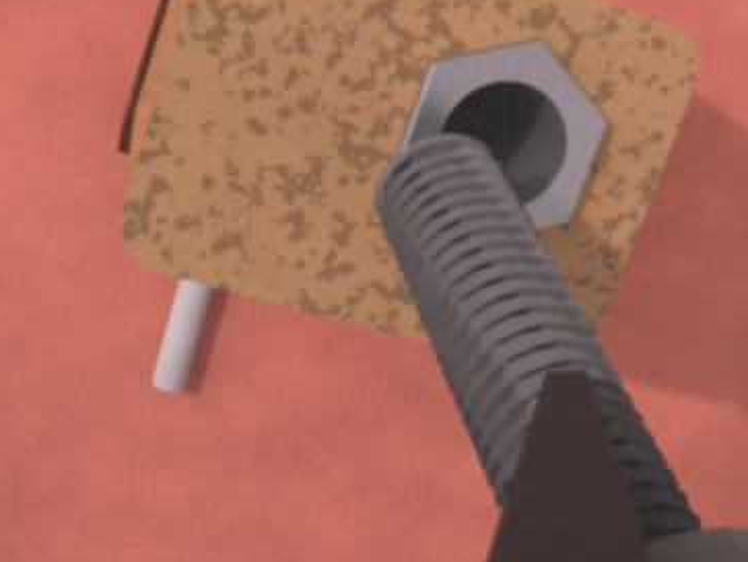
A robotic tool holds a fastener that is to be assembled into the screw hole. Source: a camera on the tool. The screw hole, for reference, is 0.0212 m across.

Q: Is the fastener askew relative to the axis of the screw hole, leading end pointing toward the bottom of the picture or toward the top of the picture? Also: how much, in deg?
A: 20° up

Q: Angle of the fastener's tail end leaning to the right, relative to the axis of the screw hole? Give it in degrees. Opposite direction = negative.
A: 4

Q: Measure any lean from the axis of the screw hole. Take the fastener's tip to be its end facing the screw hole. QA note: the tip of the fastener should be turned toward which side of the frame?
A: Right

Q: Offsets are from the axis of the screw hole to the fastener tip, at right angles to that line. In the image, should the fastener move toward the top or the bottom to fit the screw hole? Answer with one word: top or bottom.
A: top

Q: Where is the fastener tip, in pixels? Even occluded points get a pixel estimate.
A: [437, 186]

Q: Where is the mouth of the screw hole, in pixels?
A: [503, 146]

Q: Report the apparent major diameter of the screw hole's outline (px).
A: 133

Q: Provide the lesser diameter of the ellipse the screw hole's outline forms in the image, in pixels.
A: 123

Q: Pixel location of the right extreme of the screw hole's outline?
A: [567, 141]

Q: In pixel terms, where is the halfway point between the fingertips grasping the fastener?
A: [572, 475]

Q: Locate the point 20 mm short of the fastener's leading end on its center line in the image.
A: [478, 271]

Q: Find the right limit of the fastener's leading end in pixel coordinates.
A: [495, 178]

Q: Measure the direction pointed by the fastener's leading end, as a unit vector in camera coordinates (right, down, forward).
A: [-0.35, -0.59, 0.73]

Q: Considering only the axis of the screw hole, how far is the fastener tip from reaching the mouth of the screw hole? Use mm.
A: 11.6 mm

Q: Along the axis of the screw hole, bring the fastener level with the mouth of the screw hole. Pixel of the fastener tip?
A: [421, 166]
